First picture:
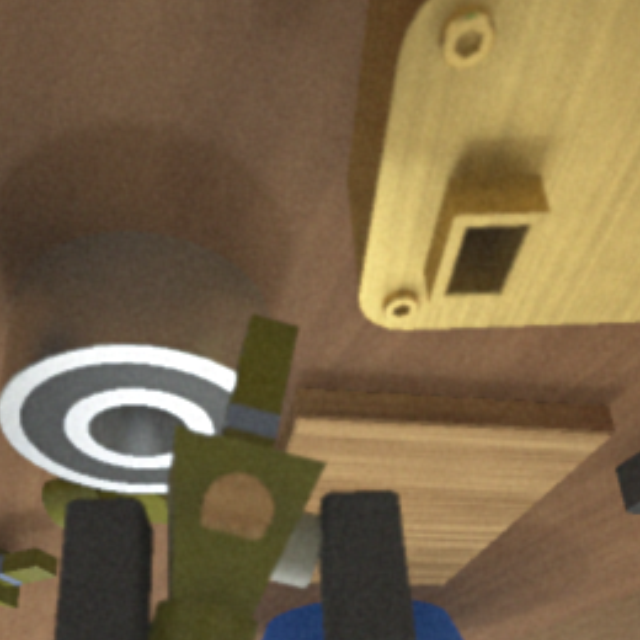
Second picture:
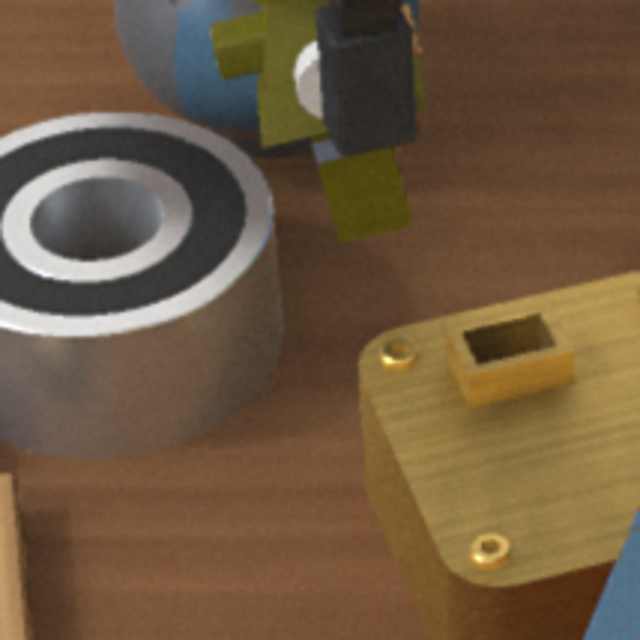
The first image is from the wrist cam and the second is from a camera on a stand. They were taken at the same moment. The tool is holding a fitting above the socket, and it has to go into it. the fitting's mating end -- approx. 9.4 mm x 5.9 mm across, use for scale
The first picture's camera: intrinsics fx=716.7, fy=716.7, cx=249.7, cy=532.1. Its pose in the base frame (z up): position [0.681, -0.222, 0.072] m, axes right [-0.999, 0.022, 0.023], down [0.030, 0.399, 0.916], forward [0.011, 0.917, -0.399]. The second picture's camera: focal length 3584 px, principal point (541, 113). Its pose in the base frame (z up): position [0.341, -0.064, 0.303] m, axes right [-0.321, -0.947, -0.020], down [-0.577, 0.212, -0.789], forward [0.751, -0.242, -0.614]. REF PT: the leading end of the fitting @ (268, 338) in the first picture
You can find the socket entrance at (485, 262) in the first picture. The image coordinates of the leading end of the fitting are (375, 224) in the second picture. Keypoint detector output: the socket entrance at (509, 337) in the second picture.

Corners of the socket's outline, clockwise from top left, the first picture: (467, 228), (529, 225), (500, 293), (445, 295)
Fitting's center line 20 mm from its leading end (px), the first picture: (235, 488)
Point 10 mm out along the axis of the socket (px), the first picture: (499, 334)
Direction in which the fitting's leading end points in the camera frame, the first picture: [0.20, -0.94, 0.27]
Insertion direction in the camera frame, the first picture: [-0.02, -0.92, 0.40]
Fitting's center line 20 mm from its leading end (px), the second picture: (337, 87)
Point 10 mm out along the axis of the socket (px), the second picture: (507, 275)
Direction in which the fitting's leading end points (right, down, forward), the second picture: [0.21, 0.87, 0.45]
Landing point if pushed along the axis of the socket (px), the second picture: (375, 235)
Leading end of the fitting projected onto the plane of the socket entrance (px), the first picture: (268, 327)
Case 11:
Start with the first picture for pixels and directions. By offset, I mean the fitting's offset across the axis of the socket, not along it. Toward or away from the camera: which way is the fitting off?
Away from the camera
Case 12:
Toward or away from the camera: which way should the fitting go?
Toward the camera
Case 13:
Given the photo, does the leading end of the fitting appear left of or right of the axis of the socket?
Left
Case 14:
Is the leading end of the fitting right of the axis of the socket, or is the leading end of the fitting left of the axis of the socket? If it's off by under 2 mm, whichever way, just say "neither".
Left
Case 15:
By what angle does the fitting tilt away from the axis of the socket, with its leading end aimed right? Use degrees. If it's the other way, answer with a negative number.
+14
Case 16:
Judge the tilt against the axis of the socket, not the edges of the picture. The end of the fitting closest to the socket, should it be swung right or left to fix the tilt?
It should be swung left.
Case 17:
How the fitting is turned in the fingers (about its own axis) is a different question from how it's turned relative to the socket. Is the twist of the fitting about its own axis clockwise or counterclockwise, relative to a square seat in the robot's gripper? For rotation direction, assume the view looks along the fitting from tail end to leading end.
Clockwise
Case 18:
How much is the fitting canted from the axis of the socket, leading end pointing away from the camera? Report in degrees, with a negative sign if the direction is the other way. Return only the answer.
-4
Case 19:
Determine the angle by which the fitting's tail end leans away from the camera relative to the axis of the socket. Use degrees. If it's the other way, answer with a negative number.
+4
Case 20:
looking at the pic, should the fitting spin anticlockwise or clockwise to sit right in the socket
anticlockwise
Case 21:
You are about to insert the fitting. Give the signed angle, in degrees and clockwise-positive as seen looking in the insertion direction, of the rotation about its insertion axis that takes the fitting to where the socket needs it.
-11°
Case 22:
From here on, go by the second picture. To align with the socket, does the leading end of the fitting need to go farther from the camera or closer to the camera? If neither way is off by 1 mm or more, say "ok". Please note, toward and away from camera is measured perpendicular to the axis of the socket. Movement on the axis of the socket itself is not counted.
Closer
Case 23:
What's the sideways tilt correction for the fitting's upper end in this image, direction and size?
Right, 10°
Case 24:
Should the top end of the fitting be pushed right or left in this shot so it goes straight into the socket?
Right.
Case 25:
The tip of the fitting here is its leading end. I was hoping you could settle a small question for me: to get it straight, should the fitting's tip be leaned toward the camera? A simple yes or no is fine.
No
